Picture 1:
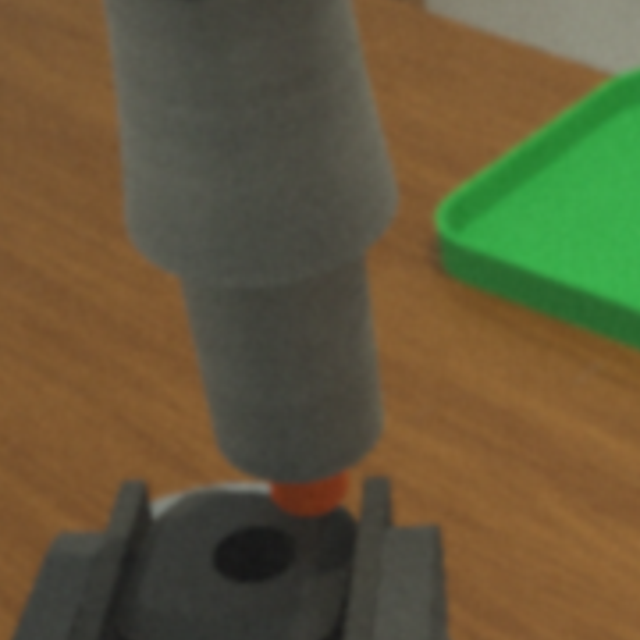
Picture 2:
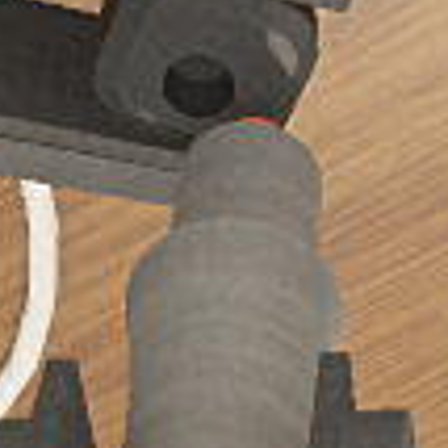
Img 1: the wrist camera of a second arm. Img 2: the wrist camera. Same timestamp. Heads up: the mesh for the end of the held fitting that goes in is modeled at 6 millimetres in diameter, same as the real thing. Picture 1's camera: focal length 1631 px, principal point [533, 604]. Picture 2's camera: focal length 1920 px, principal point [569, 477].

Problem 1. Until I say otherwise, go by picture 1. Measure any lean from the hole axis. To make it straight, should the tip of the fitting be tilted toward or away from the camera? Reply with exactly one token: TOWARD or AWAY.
TOWARD

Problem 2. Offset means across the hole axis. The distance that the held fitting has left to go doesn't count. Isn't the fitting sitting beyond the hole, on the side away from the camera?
Yes

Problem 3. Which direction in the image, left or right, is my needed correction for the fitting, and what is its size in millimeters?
Left, 4.9 mm

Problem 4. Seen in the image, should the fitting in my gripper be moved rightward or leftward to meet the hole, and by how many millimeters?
Leftward, 4.9 mm

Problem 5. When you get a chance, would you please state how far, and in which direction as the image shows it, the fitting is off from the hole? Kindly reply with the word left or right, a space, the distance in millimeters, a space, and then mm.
right 4.9 mm
